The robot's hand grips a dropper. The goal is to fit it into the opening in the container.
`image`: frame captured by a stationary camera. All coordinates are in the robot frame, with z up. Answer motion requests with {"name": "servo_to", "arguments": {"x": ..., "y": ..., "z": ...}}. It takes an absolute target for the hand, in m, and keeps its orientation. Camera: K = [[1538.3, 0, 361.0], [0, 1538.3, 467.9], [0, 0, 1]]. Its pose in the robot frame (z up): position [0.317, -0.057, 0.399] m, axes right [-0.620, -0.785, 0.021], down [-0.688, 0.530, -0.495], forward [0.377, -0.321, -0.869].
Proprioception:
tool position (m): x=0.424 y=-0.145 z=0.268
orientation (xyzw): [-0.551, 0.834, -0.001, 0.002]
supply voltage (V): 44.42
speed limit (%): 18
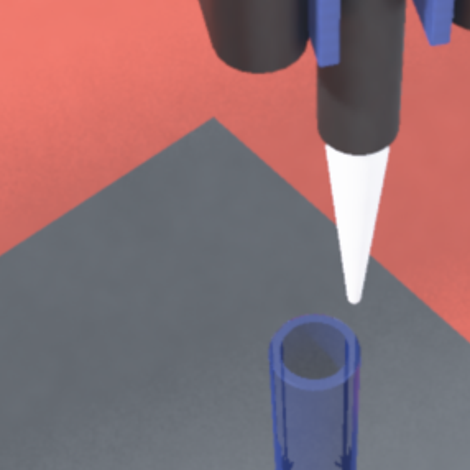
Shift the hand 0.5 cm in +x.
{"name": "servo_to", "arguments": {"x": 0.429, "y": -0.145, "z": 0.268}}

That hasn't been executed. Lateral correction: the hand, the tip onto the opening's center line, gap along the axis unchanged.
{"name": "servo_to", "arguments": {"x": 0.431, "y": -0.142, "z": 0.268}}
